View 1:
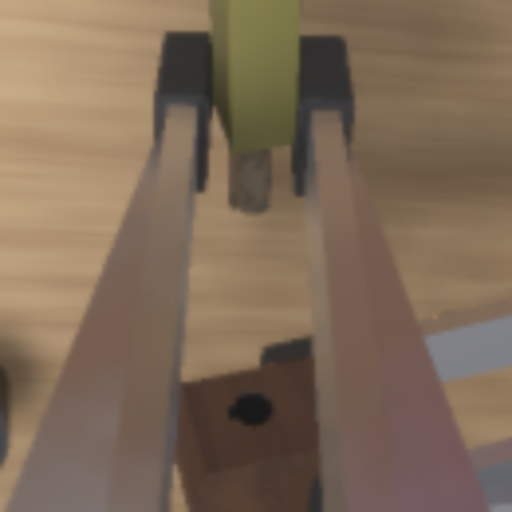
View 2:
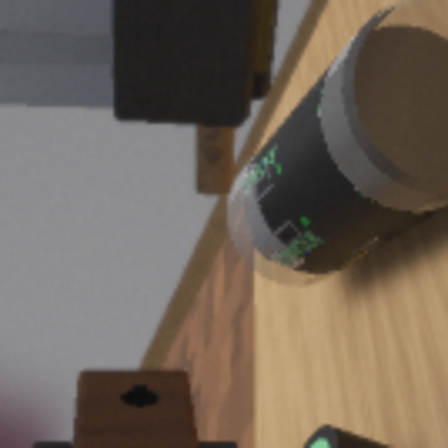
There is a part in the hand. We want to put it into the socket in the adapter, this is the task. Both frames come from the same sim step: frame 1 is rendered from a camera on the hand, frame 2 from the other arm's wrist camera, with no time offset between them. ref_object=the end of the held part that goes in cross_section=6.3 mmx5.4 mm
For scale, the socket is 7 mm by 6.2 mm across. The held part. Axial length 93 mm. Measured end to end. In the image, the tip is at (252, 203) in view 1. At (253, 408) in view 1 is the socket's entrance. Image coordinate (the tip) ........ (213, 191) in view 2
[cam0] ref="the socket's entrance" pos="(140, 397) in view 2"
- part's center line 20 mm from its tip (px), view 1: (252, 98)
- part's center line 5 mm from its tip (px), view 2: (214, 154)
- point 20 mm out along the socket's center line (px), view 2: (141, 284)
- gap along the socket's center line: 34.7 mm
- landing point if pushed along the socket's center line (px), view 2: (200, 401)
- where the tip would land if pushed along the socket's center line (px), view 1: (244, 358)

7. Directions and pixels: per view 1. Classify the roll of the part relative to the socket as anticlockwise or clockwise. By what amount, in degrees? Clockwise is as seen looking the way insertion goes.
clockwise, 1°

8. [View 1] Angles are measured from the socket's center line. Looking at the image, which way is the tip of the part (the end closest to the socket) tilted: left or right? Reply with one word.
right

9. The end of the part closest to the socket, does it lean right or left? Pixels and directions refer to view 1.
It leans right.

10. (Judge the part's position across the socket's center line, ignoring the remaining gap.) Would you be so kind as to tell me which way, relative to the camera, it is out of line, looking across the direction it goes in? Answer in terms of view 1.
Away from the camera

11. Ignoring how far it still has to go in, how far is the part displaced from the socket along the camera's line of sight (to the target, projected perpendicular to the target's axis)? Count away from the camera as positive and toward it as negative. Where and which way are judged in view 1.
+10.0 mm

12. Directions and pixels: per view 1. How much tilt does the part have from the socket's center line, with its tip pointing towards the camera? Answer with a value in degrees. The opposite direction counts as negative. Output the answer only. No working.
-2

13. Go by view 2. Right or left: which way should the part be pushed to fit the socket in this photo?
It should be pushed to the left.

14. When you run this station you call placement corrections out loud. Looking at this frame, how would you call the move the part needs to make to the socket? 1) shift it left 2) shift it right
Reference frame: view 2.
1

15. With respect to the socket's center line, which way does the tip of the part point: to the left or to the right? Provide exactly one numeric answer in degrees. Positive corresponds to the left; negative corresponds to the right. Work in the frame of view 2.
-2

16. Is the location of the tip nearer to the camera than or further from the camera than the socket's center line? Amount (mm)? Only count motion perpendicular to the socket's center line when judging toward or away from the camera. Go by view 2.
nearer, 0.8 mm
